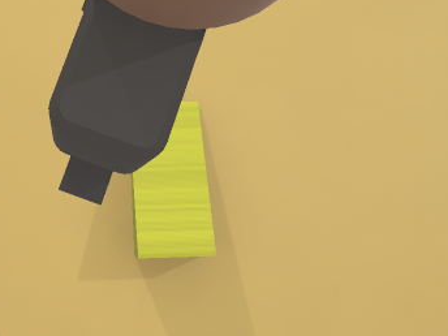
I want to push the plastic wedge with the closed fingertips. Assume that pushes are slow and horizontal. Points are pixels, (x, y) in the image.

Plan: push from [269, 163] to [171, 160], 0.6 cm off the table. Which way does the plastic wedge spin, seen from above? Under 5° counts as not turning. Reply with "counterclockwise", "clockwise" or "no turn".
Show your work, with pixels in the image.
In the image, it goes mostly left.
The center of mass is at [169, 197].
The push's line passes above the center of mass.
Pushing left, above the center of mass, turns it counterclockwise.
Answer: counterclockwise
